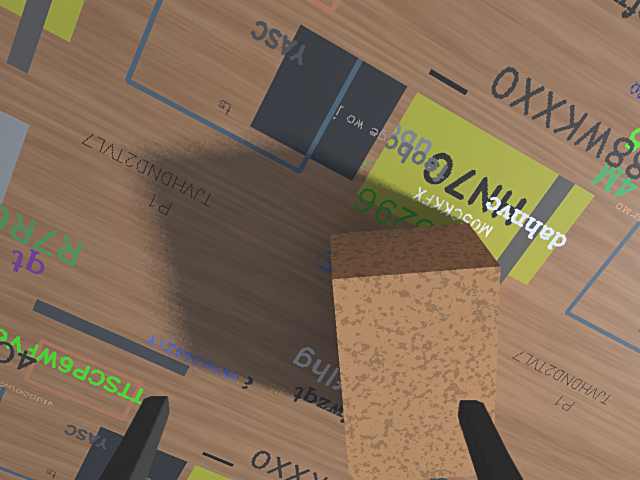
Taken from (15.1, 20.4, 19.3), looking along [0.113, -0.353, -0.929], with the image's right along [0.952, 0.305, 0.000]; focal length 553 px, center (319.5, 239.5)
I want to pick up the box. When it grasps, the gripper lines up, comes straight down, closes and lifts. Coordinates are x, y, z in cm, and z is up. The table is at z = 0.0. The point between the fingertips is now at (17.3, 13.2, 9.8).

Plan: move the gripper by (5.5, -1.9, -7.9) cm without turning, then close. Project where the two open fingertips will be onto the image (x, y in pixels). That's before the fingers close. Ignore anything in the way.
(359, 343) and (526, 345)

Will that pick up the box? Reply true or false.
false
